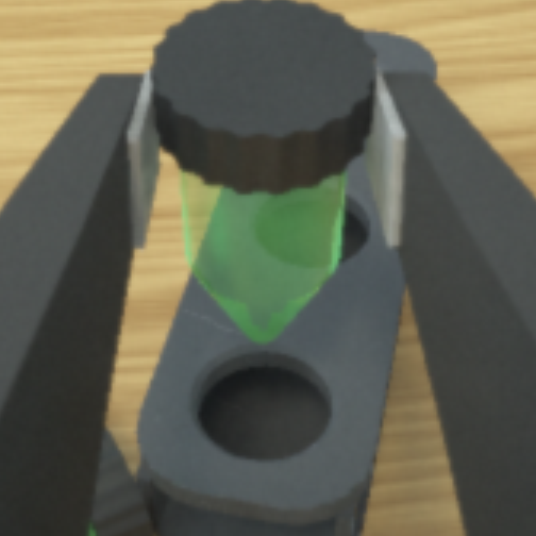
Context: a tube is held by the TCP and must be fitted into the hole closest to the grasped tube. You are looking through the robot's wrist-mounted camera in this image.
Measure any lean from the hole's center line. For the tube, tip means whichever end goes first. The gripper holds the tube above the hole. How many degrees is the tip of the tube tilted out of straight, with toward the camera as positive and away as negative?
-2.1°
